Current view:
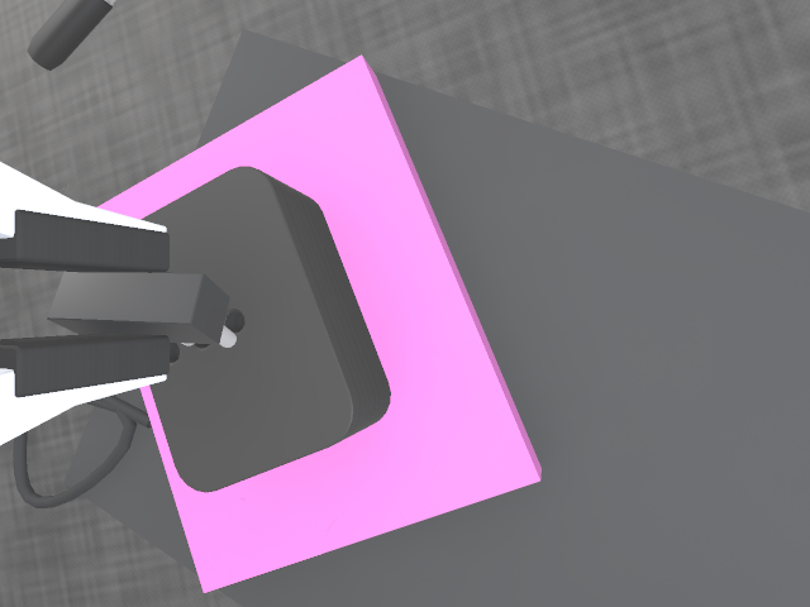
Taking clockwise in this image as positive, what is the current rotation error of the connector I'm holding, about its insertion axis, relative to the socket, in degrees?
+23°

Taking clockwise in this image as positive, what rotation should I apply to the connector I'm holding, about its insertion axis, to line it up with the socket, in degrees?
-23°

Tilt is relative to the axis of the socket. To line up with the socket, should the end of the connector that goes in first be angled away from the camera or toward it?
toward

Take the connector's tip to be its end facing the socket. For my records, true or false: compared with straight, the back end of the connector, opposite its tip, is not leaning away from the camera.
True

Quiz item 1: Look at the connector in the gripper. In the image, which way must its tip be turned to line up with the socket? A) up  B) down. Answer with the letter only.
A

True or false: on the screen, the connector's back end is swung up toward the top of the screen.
True

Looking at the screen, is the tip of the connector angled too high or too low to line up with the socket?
Too low
